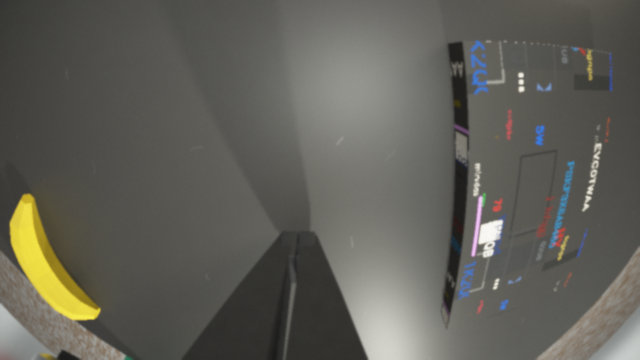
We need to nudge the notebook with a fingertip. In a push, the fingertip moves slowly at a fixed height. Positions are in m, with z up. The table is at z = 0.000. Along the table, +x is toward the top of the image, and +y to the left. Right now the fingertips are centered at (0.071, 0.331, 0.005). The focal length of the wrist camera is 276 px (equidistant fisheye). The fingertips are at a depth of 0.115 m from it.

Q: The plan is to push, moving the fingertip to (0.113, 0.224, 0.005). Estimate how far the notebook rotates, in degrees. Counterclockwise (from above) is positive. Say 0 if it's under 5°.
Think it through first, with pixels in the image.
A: The push goes from (299, 244) to (536, 155).
In the image, it goes mostly right.
The center of mass is at (537, 200).
The push's line passes above the center of mass.
Pushing right, above the center of mass, turns it clockwise.
Answer: -25

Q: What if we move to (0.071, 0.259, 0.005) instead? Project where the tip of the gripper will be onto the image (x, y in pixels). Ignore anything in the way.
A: (456, 240)
